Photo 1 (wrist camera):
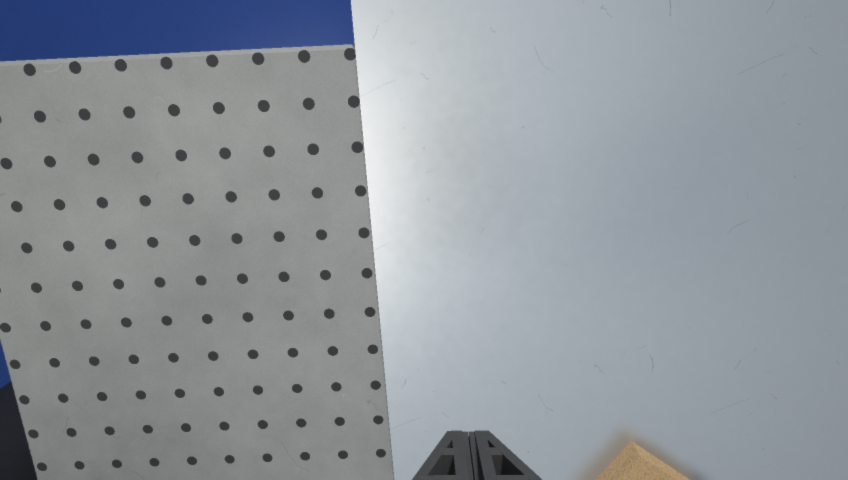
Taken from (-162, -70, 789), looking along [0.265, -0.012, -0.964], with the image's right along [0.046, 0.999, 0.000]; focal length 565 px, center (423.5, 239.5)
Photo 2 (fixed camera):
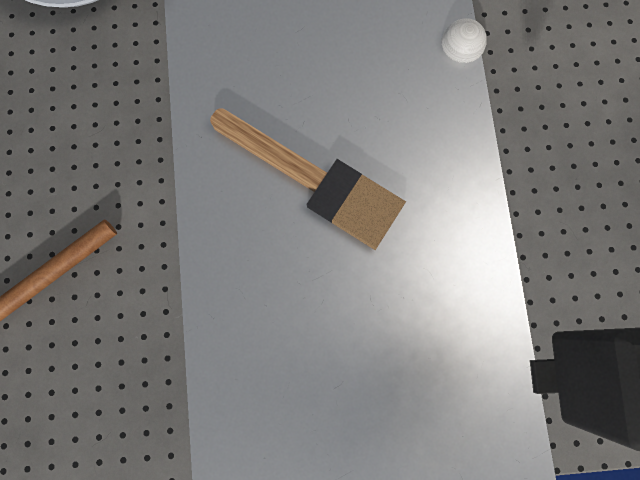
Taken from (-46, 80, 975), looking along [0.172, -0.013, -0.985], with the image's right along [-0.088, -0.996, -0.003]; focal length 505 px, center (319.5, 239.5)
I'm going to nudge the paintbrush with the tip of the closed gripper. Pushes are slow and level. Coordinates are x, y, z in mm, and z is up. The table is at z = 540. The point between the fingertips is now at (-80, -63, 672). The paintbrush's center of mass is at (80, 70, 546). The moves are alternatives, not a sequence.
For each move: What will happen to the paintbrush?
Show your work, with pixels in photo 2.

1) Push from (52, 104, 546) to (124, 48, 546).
Center of mass: (320, 182)
Path: (284, 216) to (340, 132)
Looking along the push, its line passes 9 mm left of the center of mass.
Pushing on the left turns it clockwise.
Answer: It slides, and turns clockwise by about 40° (seen from above).

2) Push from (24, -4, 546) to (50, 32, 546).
Center of mass: (320, 182)
Path: (411, 237) to (366, 211)
Looking along the push, its line passes 2 mm left of the center of mass.
That leaves almost no lever to turn it.
Answer: It slides along with almost no turn.

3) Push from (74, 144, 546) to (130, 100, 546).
Center of mass: (320, 182)
Path: (236, 196) to (281, 131)
Looking along the push, its line passes 54 mm left of the center of mass.
Pushing on the left turns it clockwise.
Answer: It slides, and turns clockwise by about 20° (seen from above).

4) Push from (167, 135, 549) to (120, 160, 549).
Center of mass: (320, 182)
Path: (239, 94) to (214, 147)
Looking along the push, its line passes 98 mm right of the center of mass.
Pushing on the right turns it counterclockwise.
Answer: It slides, and turns counterclockwise by about 15° (seen from above).

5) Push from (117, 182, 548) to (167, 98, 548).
Center of mass: (320, 182)
Path: (190, 152) to (281, 92)
Looking along the push, its line passes 88 mm left of the center of mass.
Pushing on the left turns it clockwise.
Answer: It slides, and turns clockwise by about 30° (seen from above).

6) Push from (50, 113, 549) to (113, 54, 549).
Center of mass: (320, 182)
Path: (273, 219) to (334, 144)
Looking along the push, its line passes 11 mm left of the center of mass.
Pushing on the left turns it clockwise.
Answer: It slides, and turns clockwise by about 35° (seen from above).
